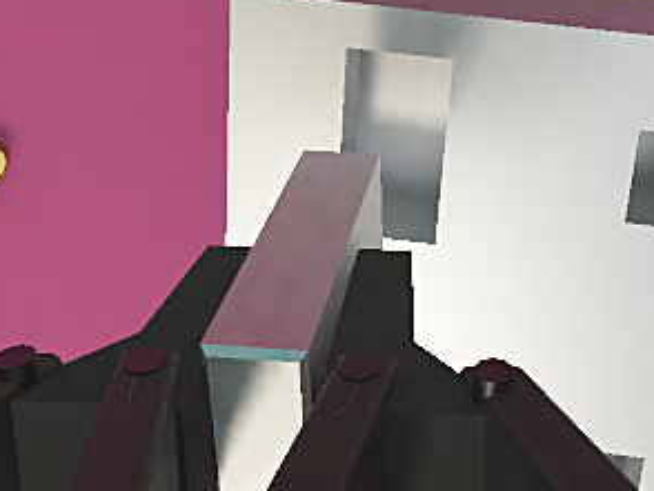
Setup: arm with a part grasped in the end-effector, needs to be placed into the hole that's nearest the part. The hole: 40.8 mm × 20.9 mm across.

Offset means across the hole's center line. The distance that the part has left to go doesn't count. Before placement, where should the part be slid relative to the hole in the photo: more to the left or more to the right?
It should be slid more to the right.

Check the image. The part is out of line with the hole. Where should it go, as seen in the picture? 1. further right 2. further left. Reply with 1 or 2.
1

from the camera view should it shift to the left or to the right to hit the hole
to the right

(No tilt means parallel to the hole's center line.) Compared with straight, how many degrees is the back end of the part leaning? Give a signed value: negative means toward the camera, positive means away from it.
+3°

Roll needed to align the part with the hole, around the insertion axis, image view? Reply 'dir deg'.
cw 5

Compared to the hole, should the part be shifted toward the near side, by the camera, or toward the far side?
Toward the near side, 6 mm.
